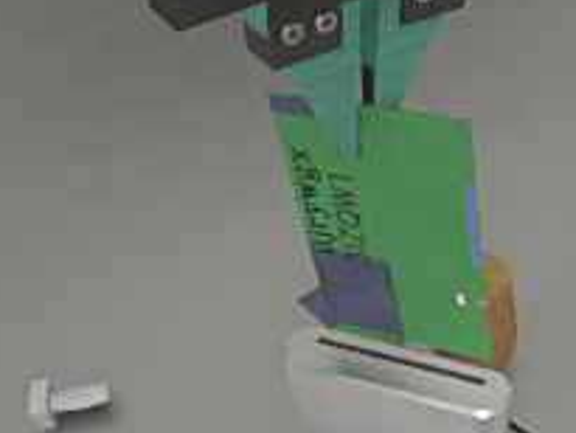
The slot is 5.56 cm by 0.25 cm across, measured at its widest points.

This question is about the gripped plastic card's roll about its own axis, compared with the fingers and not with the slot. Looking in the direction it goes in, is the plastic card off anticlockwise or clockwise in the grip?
anticlockwise
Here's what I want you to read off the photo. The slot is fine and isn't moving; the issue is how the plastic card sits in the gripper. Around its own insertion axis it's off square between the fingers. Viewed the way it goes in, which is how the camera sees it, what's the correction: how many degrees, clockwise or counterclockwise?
29.8 degrees clockwise
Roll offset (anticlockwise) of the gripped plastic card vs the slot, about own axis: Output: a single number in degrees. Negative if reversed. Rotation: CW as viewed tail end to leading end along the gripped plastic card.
-4.7
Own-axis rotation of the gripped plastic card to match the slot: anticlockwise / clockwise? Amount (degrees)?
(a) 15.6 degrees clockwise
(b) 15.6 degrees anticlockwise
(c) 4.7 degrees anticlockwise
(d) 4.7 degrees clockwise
c
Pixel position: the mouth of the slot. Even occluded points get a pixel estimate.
[399, 360]
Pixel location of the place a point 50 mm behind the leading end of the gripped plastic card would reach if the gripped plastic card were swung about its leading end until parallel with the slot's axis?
[404, 217]
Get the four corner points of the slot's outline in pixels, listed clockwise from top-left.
[319, 337], [485, 379], [483, 385], [316, 342]
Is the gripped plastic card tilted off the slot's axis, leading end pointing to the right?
Yes
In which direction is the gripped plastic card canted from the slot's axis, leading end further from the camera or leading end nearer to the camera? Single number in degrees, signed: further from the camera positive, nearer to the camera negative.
-1.4
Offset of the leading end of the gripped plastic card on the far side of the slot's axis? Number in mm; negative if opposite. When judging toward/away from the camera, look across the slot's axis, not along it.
-1.3
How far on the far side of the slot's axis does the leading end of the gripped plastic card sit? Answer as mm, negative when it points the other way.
-1.3
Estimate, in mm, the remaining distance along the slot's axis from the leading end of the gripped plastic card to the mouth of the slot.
11.7 mm
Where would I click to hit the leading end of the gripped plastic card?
[409, 339]
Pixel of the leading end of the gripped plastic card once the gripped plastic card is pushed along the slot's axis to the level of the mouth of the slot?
[409, 363]
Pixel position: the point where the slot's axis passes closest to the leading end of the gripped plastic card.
[398, 336]
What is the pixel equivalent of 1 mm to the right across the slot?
3.2
